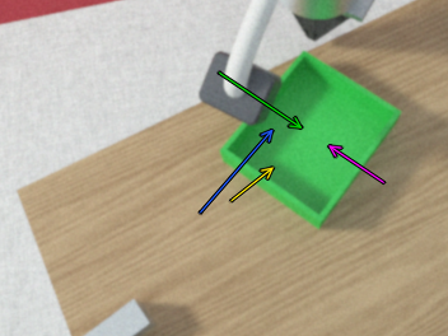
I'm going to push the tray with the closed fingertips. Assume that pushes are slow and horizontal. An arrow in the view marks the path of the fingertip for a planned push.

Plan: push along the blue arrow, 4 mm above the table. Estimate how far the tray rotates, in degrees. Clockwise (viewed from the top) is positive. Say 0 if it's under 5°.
16
